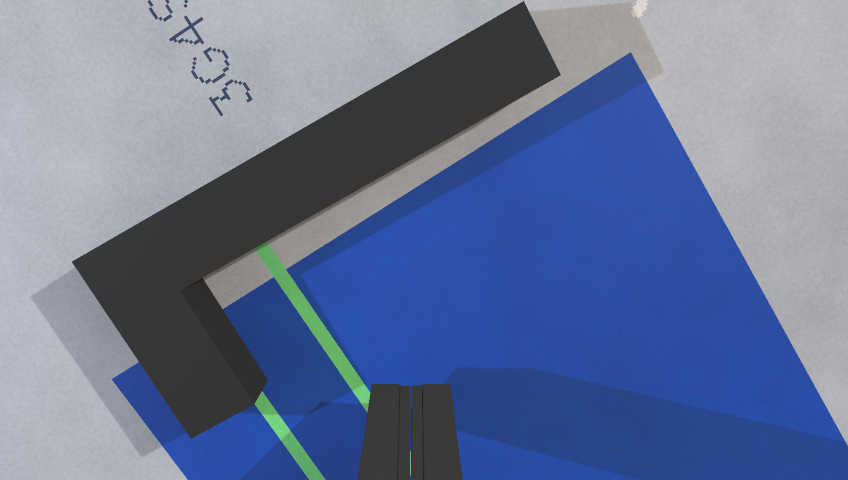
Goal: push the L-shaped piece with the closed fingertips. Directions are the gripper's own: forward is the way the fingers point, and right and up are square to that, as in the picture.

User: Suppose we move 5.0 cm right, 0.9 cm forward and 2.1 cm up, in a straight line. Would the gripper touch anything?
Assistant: No
